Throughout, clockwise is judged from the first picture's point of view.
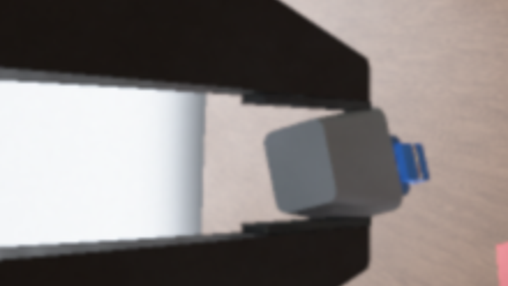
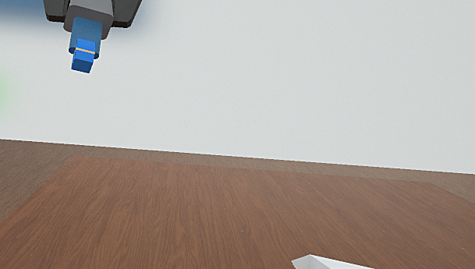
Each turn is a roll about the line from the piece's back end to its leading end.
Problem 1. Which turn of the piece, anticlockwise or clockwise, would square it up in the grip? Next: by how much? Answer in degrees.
14° clockwise

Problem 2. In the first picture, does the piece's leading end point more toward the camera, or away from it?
away
